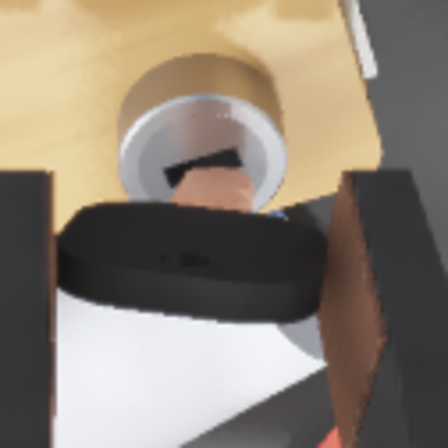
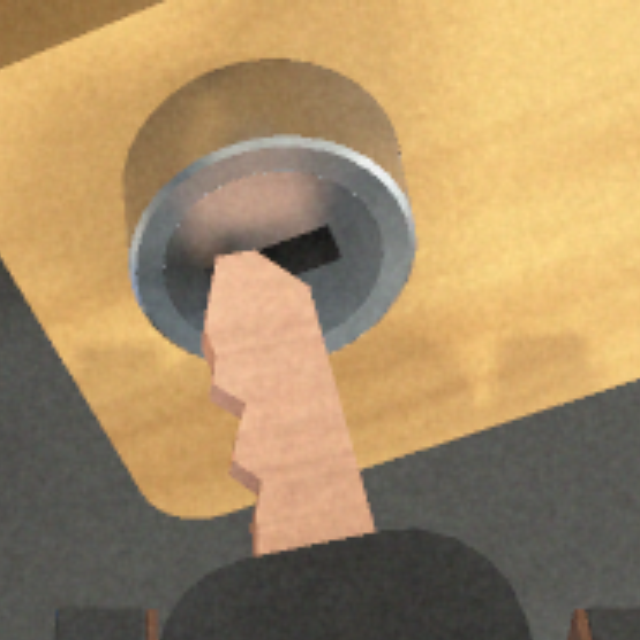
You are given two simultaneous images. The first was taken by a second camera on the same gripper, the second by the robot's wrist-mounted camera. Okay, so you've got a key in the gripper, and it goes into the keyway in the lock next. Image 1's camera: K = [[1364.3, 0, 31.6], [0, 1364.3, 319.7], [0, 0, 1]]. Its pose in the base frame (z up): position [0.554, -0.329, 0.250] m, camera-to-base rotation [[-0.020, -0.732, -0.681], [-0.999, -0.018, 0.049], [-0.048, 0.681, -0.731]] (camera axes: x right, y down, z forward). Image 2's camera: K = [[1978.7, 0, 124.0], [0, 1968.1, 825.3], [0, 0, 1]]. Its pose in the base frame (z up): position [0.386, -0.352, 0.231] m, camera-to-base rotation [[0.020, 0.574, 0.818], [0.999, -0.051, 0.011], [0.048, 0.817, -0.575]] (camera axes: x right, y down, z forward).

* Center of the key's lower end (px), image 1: (226, 179)
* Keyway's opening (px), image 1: (202, 167)
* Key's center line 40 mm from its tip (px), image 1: (178, 289)
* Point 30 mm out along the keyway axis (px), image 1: (216, 366)
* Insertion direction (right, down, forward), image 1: [0.05, -0.68, 0.73]
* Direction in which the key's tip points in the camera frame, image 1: [0.23, -0.31, 0.92]
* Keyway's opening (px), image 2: (273, 263)
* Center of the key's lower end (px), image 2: (233, 263)
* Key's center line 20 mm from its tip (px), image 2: (312, 562)
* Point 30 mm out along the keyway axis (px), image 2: (324, 626)
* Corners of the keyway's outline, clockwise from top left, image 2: (203, 269), (328, 223), (342, 257), (219, 302)
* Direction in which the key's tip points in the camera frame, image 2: [-0.23, -0.96, 0.18]
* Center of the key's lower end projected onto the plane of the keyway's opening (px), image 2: (232, 254)
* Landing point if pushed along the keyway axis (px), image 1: (226, 174)
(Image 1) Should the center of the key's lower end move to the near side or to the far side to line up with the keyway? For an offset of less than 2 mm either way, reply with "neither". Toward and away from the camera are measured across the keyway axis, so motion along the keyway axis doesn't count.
neither
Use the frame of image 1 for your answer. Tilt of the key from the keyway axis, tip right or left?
Right
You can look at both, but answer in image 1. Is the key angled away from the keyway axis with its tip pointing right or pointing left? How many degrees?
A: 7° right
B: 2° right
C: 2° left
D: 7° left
A
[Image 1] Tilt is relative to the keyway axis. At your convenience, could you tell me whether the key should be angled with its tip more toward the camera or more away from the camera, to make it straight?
Toward
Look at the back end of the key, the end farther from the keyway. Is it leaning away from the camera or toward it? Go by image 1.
Toward it
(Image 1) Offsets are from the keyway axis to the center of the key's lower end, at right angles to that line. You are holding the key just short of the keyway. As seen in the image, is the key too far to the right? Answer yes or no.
Yes
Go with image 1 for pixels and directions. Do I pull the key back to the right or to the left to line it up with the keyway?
left
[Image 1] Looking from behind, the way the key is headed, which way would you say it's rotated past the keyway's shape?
Clockwise.
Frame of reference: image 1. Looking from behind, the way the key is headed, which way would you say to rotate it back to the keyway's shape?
Counterclockwise.
